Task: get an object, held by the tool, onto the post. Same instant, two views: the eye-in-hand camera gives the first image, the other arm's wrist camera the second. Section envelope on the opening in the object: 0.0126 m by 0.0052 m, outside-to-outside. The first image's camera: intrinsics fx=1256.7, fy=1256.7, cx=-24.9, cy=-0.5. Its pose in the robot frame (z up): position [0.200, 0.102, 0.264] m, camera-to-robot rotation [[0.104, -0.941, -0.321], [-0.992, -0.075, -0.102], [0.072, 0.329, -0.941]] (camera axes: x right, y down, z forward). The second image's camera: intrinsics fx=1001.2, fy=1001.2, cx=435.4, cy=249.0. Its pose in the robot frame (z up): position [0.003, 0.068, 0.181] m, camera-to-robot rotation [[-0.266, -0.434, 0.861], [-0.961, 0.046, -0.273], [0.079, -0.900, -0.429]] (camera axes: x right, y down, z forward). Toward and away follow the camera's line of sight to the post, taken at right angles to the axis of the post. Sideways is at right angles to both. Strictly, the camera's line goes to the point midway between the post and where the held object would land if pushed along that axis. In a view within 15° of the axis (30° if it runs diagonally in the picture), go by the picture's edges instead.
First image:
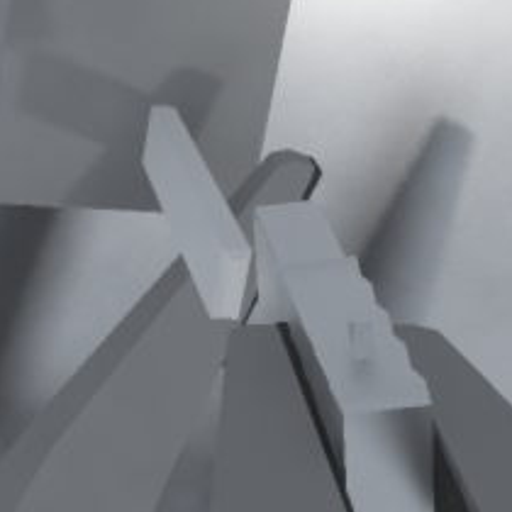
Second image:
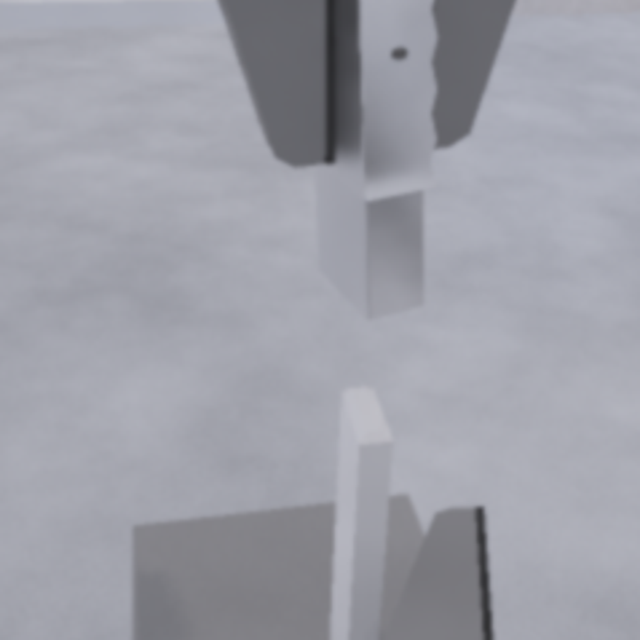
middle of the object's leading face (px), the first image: (286, 254)
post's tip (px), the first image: (232, 288)
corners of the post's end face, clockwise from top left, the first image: (231, 259), (245, 260), (234, 316), (220, 315)
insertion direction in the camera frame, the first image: [-0.07, -0.33, 0.94]
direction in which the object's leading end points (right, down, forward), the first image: [0.00, -0.32, 0.95]
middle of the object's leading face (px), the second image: (370, 288)
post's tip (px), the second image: (366, 408)
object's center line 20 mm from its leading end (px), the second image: (366, 147)
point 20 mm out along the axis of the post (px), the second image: (375, 267)
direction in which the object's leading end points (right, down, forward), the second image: [-0.01, 0.89, 0.45]
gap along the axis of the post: 10.7 mm
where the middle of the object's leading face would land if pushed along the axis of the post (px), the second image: (366, 356)
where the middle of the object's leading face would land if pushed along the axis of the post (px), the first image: (263, 215)
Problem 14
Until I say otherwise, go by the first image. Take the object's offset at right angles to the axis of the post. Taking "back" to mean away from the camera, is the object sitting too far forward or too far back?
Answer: too far forward
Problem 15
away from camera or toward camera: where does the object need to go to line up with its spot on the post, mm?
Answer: away from camera, 8.6 mm
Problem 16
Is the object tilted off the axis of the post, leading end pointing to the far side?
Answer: yes
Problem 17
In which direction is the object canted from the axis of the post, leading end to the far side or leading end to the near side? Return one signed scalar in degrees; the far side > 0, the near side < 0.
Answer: 2
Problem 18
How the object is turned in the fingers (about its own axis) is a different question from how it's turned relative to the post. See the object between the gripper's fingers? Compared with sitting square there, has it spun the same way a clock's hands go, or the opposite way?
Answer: It has spun the opposite way to a clock's hands, by 8°.
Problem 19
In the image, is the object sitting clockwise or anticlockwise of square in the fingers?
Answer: anticlockwise
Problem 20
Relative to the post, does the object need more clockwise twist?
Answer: Yes.
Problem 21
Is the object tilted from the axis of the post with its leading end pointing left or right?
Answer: right
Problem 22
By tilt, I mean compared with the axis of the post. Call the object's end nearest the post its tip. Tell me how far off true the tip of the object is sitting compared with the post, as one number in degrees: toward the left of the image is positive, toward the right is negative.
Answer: -3°
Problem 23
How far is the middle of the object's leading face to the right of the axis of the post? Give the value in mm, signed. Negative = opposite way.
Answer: 8.9
